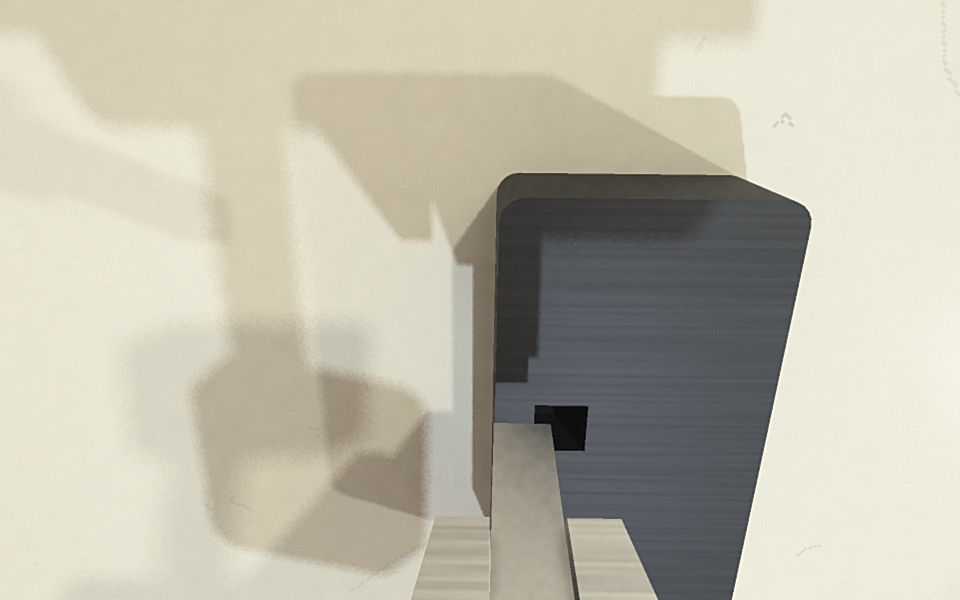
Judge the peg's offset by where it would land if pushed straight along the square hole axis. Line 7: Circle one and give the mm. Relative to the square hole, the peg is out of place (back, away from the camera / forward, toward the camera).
Forward, toward the camera, 6.3 mm
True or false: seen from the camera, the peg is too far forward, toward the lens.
True
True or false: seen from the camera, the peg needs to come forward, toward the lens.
False
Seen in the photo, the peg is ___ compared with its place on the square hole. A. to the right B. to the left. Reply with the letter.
B
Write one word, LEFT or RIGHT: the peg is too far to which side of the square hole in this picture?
LEFT
